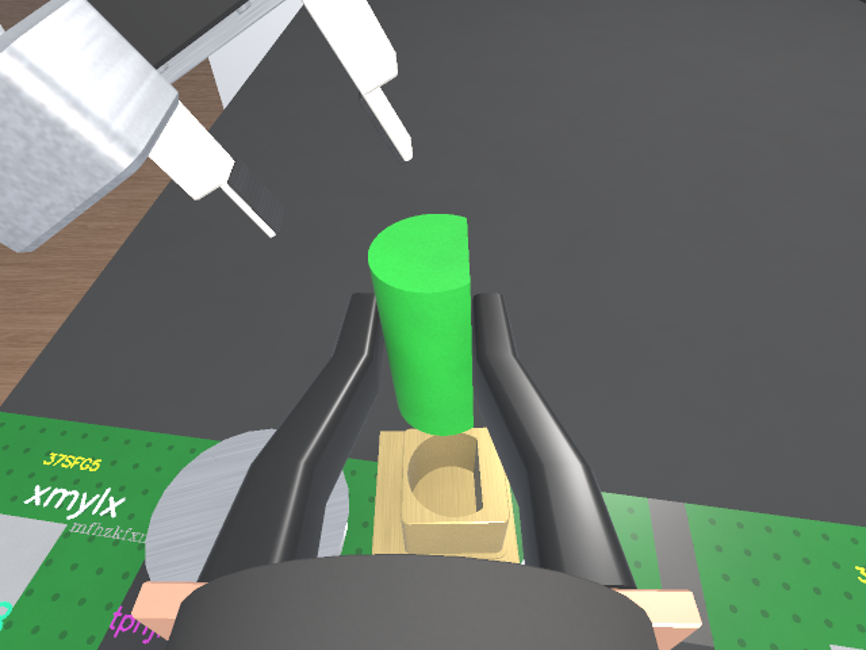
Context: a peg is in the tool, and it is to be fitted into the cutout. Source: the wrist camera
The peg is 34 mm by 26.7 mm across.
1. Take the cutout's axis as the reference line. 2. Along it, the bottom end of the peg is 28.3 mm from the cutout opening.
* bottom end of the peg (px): (444, 394)
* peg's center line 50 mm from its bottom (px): (435, 288)
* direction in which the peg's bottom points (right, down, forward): [0.07, 0.70, 0.71]
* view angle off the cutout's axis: 27.7°
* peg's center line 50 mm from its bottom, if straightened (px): (446, 288)
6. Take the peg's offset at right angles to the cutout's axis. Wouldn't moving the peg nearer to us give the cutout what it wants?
Yes
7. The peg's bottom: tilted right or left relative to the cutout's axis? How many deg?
right, 3.7°
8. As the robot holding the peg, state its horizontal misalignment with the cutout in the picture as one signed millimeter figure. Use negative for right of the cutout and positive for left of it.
+4 mm
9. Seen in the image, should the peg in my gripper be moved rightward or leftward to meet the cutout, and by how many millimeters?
Rightward, 4 mm
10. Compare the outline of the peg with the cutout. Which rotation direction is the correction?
Counterclockwise
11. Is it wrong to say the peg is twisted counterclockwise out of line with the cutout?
Yes
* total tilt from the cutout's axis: 3.7°
